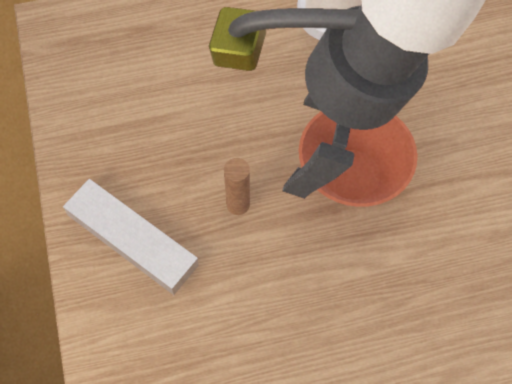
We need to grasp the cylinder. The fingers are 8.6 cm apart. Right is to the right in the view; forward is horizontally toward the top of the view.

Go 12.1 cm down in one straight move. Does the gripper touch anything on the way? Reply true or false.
true
